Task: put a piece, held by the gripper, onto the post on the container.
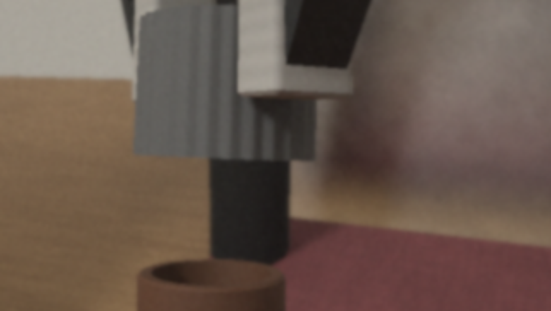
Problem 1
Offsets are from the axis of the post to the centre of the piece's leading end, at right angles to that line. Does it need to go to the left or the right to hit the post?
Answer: left
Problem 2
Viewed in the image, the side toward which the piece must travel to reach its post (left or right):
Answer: Left
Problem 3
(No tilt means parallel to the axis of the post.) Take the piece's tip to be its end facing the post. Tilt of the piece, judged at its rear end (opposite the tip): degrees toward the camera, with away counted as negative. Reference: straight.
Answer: -2°
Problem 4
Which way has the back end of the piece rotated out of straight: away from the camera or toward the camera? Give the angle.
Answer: Away from the camera, 2°
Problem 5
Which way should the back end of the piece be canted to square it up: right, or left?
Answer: It should be canted left.
